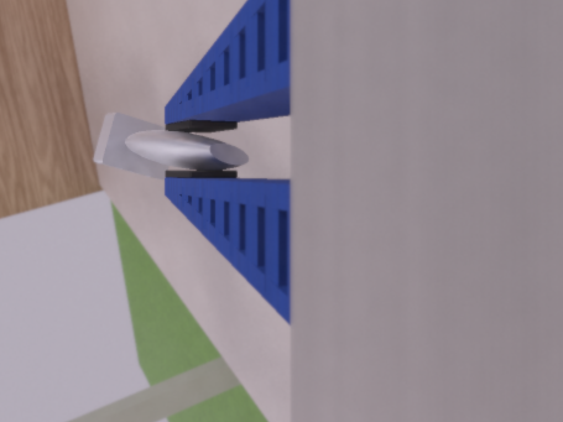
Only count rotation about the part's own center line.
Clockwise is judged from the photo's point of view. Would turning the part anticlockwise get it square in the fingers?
Yes
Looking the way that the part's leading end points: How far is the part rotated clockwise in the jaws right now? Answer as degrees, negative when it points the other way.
+15
